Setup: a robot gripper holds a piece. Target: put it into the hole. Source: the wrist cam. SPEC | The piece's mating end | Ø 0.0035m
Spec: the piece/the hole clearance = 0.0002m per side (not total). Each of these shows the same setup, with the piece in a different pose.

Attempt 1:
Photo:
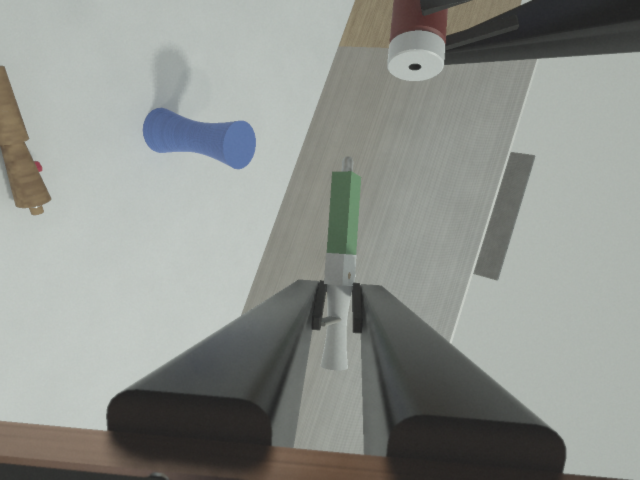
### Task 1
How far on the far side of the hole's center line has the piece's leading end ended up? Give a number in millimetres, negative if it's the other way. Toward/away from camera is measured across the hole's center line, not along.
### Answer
3.1
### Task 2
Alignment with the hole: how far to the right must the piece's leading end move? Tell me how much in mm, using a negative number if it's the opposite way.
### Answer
18.1
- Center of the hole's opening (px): (414, 67)
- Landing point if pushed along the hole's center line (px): (357, 69)
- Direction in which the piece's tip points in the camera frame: [0.07, -1.00, 0.03]

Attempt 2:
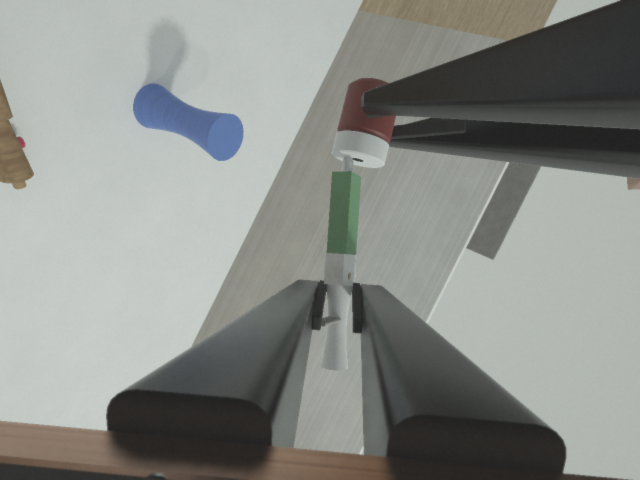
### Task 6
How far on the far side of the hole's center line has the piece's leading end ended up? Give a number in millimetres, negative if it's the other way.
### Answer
-2.6
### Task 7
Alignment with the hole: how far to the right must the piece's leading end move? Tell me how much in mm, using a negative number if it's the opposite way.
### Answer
3.1
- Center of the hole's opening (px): (357, 159)
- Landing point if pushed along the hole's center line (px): (348, 155)
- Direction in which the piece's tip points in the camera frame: [0.07, -1.00, 0.03]

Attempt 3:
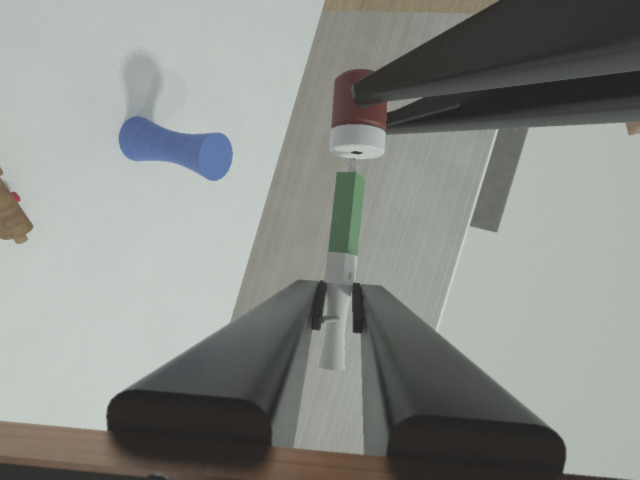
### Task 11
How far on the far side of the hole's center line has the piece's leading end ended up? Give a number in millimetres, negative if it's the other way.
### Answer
0.5
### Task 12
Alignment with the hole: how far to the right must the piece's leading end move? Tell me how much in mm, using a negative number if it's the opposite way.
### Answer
1.0
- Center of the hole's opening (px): (356, 152)
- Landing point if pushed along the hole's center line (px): (353, 153)
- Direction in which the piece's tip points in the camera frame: [0.11, -0.99, 0.08]

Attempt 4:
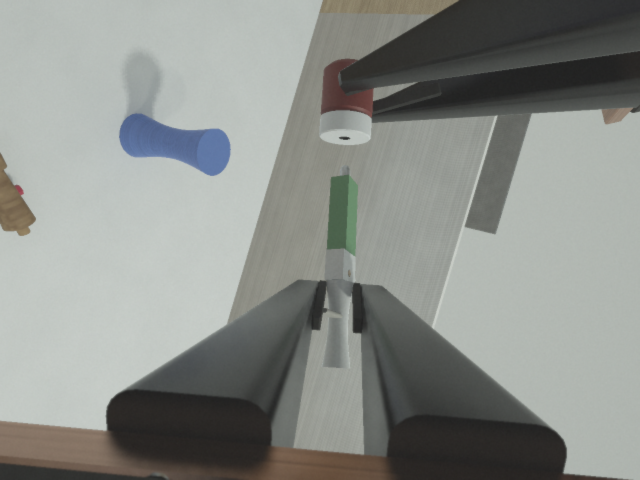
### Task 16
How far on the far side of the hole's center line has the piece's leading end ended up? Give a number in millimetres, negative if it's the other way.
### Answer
1.5
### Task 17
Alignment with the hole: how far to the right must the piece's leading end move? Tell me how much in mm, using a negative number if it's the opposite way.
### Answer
-0.9
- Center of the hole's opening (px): (344, 138)
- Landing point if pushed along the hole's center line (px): (347, 139)
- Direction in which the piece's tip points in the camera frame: [0.06, -0.96, 0.28]

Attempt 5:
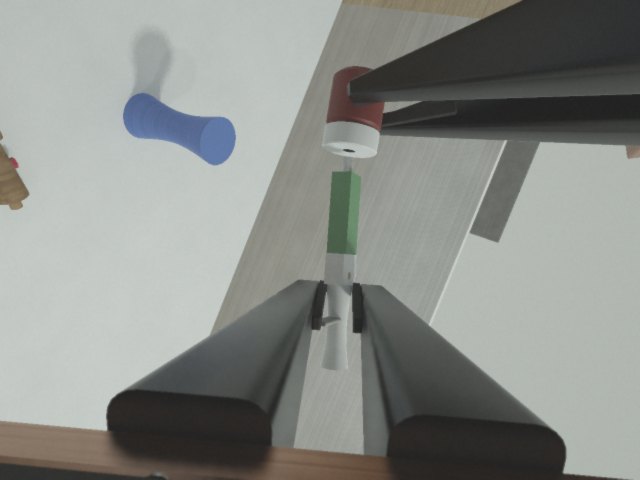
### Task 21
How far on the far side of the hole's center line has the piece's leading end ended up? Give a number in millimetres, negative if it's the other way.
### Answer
0.0
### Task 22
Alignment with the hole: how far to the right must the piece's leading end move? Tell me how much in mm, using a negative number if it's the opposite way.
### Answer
0.0
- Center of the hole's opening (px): (349, 150)
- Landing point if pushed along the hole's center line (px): (349, 150)
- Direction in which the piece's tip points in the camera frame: [0.07, -1.00, 0.03]

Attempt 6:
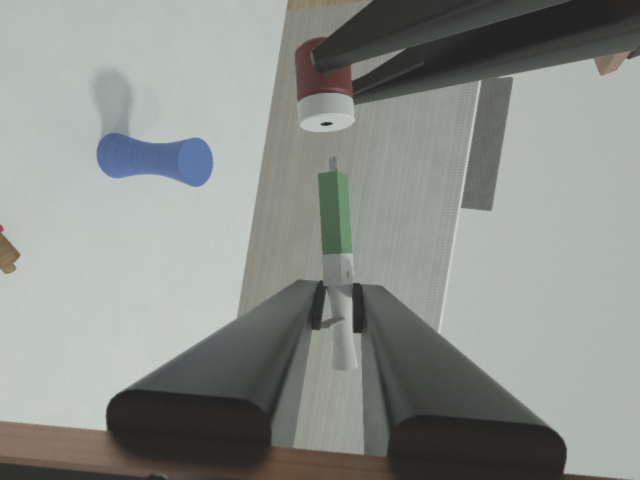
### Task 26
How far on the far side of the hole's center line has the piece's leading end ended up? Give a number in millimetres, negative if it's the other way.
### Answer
2.3
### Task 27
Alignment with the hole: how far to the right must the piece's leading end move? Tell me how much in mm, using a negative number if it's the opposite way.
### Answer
-1.1
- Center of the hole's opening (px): (326, 123)
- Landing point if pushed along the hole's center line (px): (330, 125)
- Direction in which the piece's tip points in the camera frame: [-0.06, -1.00, 0.04]

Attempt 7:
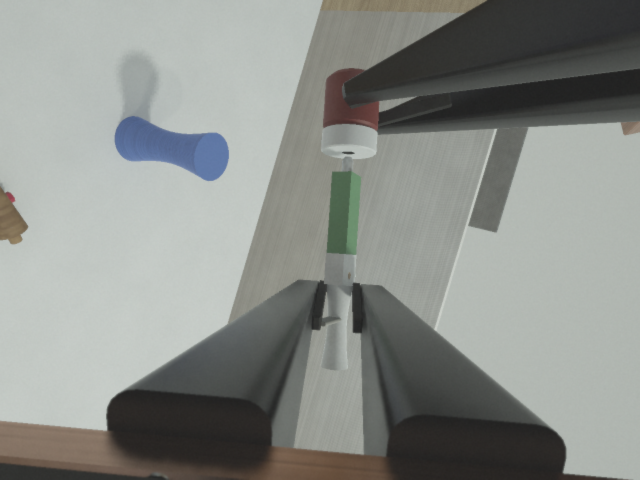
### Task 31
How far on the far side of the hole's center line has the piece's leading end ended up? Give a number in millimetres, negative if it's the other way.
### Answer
0.0
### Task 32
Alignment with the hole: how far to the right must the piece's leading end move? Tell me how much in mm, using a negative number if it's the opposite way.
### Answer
0.0
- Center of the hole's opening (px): (348, 152)
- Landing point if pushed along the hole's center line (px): (348, 152)
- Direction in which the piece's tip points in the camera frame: [0.07, -1.00, 0.03]

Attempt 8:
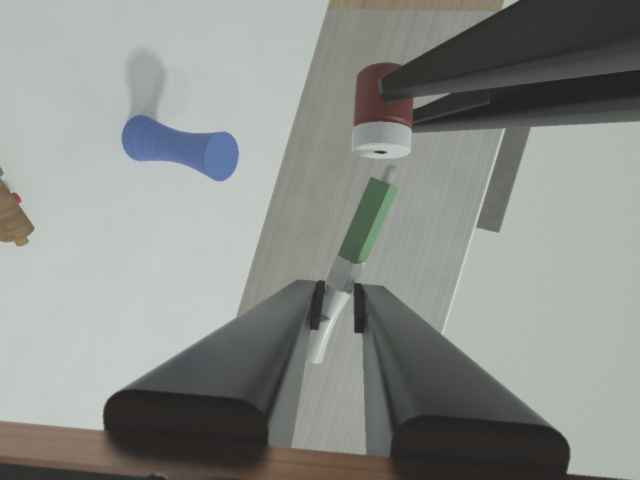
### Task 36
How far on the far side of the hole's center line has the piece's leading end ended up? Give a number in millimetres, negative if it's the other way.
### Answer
-1.8
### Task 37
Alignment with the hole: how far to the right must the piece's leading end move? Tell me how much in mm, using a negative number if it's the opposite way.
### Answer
-3.7
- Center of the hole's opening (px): (380, 152)
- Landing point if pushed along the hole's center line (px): (393, 151)
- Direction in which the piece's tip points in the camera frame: [0.37, -0.91, -0.20]
